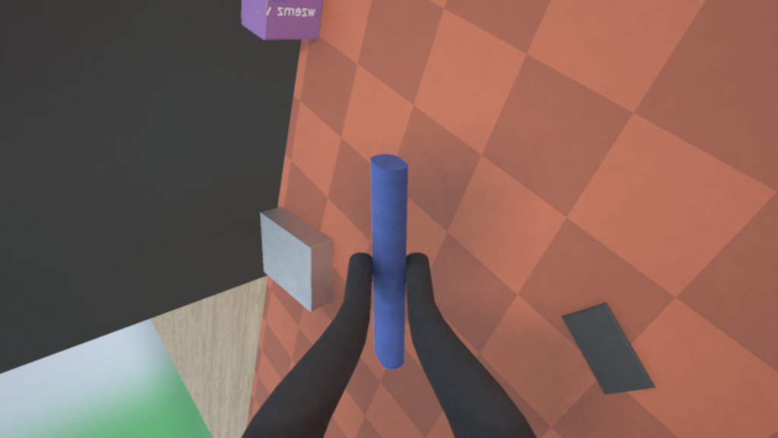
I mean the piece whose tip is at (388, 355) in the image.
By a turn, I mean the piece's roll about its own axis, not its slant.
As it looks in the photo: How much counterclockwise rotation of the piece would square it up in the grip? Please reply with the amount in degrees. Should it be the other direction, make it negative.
-24
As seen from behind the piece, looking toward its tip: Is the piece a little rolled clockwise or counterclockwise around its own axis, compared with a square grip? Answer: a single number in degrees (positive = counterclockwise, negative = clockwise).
24
